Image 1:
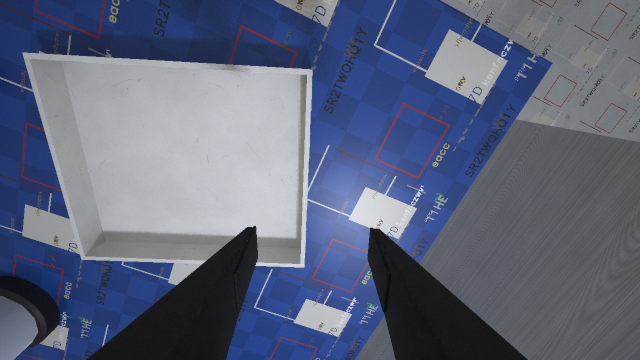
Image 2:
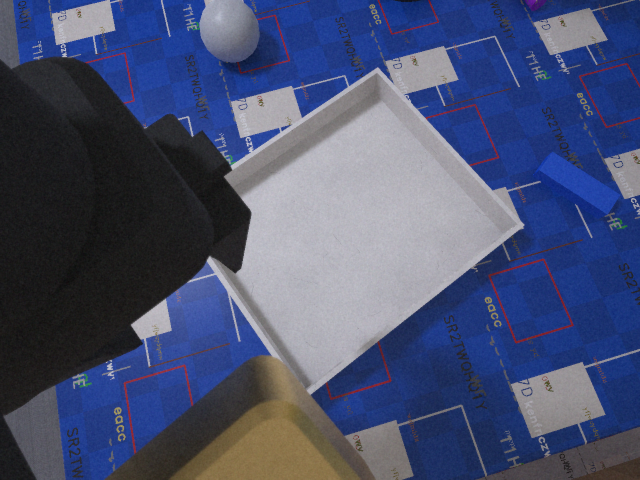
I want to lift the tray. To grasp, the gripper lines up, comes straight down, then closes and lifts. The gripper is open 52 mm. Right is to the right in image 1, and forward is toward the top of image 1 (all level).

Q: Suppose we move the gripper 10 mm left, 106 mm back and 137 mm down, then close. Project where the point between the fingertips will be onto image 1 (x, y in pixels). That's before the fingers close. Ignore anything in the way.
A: [306, 257]

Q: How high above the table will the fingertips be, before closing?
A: 6 mm

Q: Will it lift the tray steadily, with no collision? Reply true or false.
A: false
